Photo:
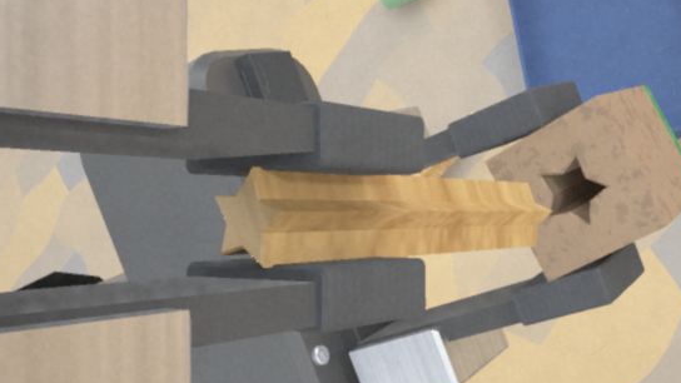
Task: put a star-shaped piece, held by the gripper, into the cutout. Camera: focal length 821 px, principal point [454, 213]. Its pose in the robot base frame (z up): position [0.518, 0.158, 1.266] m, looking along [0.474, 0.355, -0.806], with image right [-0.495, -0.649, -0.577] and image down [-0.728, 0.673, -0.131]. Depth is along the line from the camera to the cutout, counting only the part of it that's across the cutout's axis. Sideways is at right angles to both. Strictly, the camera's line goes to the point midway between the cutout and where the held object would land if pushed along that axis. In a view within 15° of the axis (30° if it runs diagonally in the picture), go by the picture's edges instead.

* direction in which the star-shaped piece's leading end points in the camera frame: [0.55, 0.00, 0.84]
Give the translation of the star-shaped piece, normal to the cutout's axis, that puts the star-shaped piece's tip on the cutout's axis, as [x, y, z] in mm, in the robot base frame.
[-3.0, -8.5, 0.0]
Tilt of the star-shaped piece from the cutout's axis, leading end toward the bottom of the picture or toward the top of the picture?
down
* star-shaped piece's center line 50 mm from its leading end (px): [372, 217]
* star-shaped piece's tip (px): [523, 215]
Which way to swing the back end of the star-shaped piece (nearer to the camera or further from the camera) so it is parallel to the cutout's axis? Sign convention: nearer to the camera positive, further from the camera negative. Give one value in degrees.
1
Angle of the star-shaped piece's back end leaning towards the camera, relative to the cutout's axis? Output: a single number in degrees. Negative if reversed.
-1
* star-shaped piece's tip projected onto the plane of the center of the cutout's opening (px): [536, 209]
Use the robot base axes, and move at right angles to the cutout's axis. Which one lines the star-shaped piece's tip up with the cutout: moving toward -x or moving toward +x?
-x
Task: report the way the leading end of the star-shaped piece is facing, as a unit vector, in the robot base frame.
[0.13, -0.06, -0.99]
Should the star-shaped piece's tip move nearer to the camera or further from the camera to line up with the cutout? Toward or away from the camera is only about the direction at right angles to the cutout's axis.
nearer
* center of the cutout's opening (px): [571, 192]
